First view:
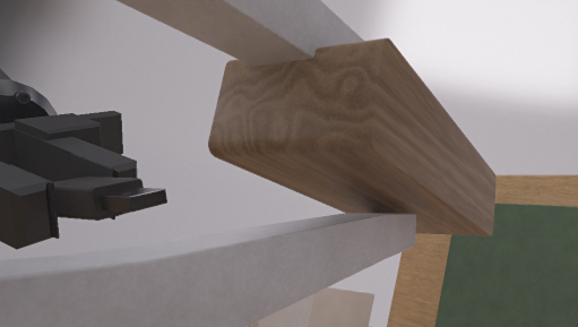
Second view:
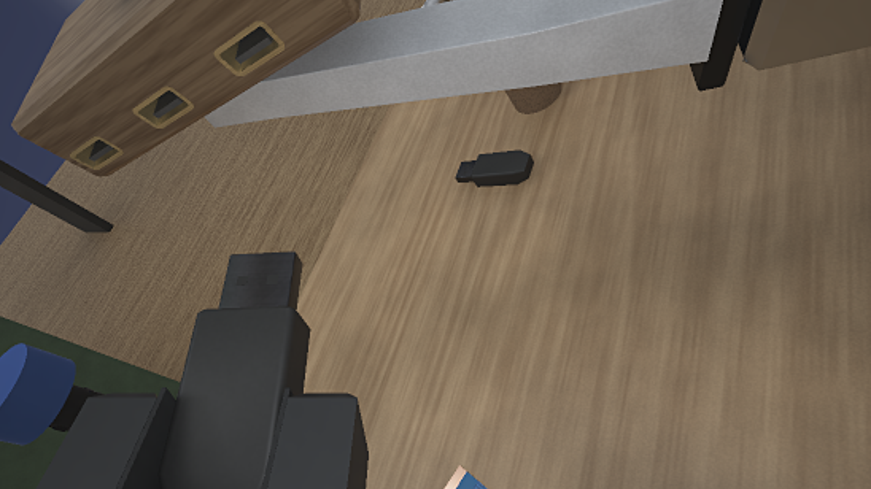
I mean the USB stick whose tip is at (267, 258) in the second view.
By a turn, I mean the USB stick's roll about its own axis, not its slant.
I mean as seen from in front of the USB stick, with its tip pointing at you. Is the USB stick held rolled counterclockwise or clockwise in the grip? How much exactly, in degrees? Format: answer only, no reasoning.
clockwise, 4 deg
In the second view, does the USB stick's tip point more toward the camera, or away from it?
away
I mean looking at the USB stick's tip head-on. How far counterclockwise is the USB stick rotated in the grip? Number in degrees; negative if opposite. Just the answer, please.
-4
